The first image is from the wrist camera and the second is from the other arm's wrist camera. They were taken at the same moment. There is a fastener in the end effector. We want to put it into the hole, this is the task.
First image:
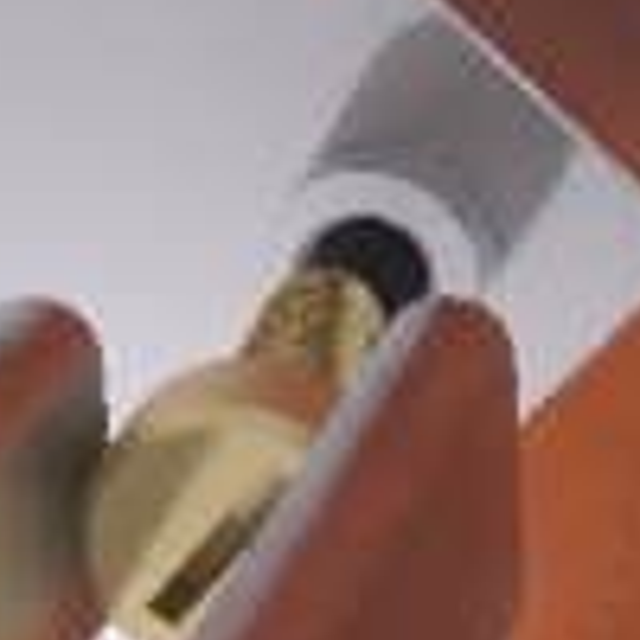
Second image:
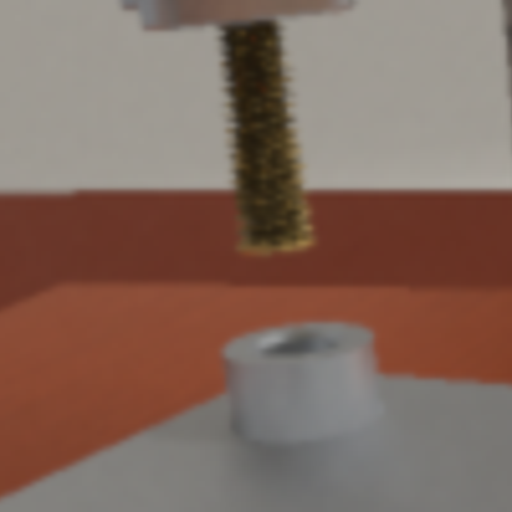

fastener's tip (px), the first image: (322, 323)
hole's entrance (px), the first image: (364, 280)
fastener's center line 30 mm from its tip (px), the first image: (225, 540)
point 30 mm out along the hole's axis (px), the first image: (231, 470)
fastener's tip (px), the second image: (276, 247)
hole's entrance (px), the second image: (297, 343)
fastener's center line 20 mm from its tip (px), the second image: (252, 50)
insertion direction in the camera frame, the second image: [0.08, 0.96, 0.27]
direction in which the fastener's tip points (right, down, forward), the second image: [0.10, 0.98, 0.18]
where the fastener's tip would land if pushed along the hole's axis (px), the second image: (288, 344)
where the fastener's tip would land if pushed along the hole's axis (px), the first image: (362, 267)
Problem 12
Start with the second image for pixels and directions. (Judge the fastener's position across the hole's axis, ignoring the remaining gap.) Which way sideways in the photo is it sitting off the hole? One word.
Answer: left
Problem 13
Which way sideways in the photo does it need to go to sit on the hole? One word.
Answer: right
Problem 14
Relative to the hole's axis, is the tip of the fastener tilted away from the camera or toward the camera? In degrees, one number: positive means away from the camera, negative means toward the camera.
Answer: -5
